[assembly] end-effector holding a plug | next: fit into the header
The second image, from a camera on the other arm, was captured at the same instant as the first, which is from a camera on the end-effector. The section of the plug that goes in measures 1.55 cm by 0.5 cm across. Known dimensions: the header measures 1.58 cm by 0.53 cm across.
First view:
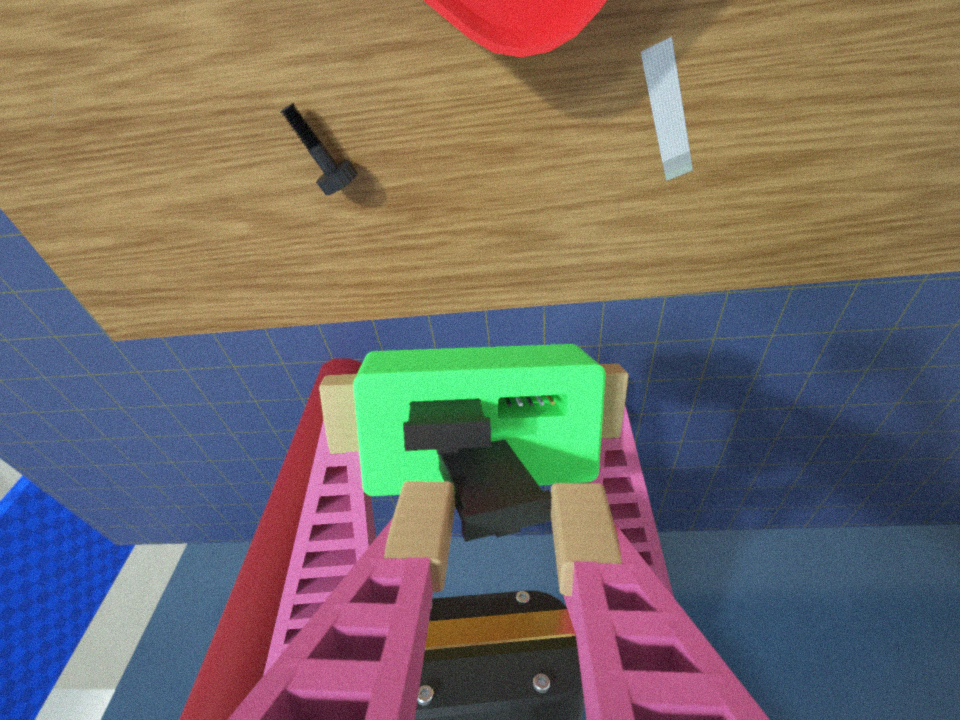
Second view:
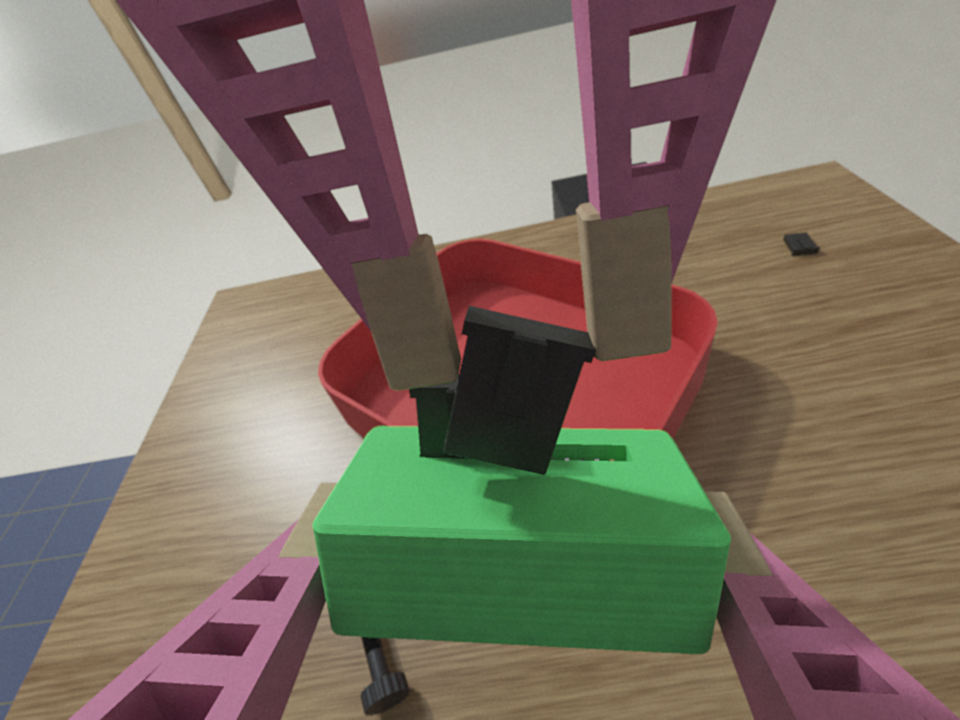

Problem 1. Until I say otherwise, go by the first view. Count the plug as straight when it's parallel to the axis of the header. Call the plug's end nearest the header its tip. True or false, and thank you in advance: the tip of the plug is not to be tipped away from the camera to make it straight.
False

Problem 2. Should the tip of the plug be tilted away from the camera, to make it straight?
Yes

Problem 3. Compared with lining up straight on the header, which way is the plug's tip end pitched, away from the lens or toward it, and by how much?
Toward the lens, 10°

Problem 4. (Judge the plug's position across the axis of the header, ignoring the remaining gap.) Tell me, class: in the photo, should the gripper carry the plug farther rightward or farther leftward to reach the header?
It should carry it farther rightward.

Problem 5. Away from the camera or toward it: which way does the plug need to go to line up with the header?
toward

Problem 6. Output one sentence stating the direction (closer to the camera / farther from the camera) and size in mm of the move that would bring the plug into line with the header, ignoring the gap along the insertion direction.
Move it 3.9 mm closer to the camera.

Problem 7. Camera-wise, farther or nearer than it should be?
Farther

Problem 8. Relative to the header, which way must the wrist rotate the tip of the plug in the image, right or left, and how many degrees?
Right, 11 degrees

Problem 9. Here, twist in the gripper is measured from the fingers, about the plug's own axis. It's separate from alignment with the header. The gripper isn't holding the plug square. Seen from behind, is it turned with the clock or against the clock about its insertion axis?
It's turned with the clock.
